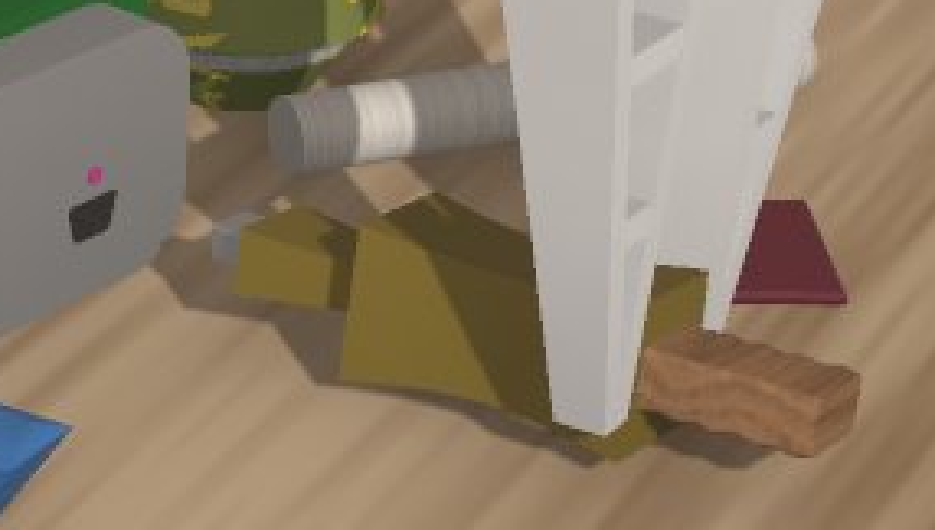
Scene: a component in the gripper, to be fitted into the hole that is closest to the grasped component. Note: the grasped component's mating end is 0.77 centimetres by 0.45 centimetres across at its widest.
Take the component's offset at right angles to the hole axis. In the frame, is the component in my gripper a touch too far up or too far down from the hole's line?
up
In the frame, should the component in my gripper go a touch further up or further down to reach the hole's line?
down
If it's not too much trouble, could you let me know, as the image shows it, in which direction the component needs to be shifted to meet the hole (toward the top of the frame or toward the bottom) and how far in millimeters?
Toward the bottom of the frame, 3.7 mm
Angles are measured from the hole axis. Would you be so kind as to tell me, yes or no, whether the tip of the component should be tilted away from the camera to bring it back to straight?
Yes
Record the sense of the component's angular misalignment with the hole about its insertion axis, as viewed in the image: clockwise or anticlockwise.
clockwise
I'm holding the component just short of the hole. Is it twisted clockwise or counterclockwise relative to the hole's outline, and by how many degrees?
Clockwise, 9 degrees.
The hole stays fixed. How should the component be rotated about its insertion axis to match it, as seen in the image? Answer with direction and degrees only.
counterclockwise 9 degrees
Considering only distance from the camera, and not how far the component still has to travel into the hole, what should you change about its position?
Move it closer to the camera
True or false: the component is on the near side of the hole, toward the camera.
False
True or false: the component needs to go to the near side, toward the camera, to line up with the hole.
True
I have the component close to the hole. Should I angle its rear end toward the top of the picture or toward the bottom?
Bottom
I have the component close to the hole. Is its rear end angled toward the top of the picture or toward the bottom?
Top
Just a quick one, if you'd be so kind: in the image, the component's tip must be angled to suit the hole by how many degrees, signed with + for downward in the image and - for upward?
-5°
